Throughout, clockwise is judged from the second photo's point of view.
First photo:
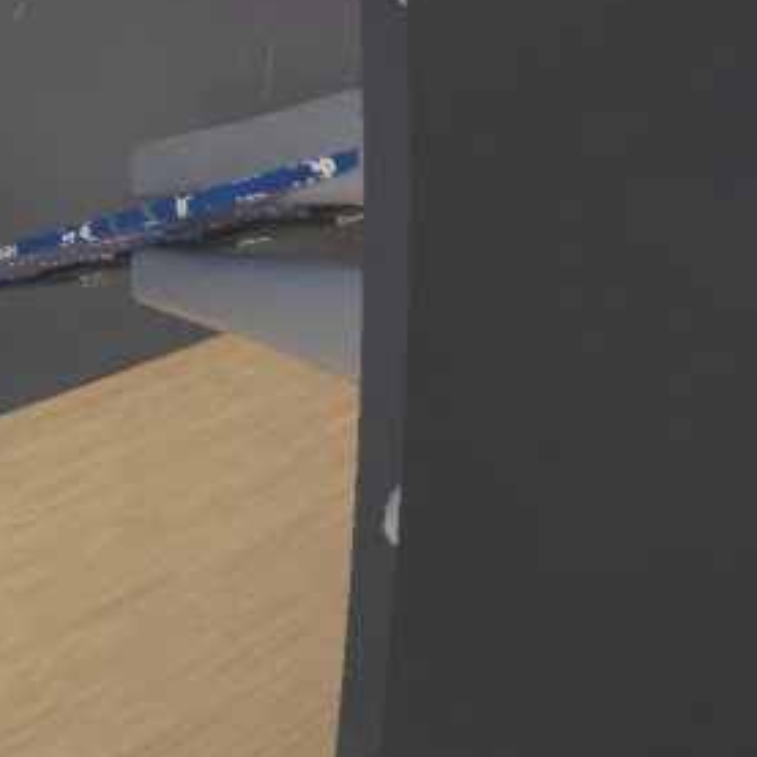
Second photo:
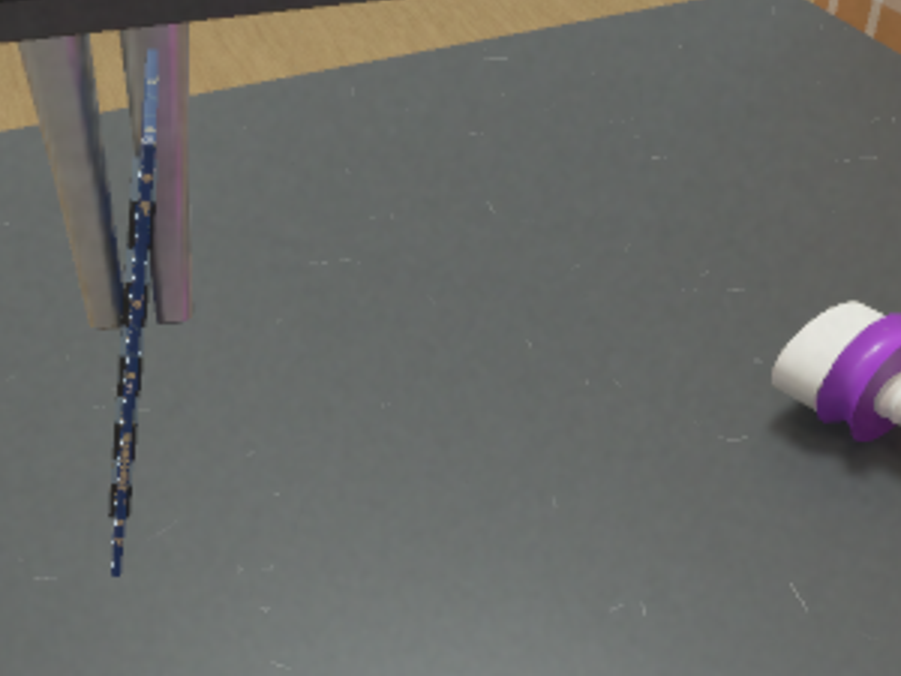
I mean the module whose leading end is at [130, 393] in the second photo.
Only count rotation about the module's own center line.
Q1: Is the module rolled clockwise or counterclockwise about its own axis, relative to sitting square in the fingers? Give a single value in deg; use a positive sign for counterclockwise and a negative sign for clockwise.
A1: -11
